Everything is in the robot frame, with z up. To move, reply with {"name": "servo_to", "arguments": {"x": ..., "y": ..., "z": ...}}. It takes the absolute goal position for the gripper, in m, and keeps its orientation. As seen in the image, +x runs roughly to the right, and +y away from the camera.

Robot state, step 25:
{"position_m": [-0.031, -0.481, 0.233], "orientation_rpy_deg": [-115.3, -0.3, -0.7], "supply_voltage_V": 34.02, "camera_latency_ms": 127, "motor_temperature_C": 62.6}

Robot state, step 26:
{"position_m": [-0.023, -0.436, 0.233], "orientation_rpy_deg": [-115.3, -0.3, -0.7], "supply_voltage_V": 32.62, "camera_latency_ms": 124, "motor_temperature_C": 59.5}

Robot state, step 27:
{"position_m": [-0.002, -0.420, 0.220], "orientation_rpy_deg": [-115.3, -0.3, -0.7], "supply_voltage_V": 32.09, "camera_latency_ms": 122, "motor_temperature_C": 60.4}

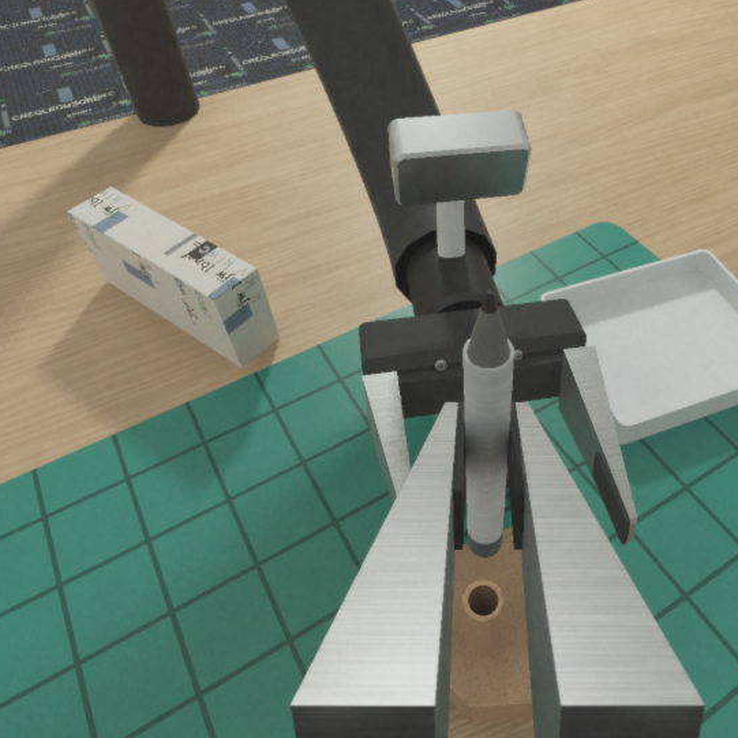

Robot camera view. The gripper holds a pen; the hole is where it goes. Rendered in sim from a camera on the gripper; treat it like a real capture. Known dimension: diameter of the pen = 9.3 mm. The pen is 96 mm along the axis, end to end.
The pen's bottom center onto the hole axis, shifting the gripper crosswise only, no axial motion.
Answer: {"name": "servo_to", "arguments": {"x": -0.002, "y": -0.420, "z": 0.220}}
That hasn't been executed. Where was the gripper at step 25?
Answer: [-0.031, -0.481, 0.233]
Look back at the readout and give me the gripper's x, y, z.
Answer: [-0.002, -0.420, 0.220]
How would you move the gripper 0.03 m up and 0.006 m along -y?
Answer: {"name": "servo_to", "arguments": {"x": -0.002, "y": -0.426, "z": 0.250}}
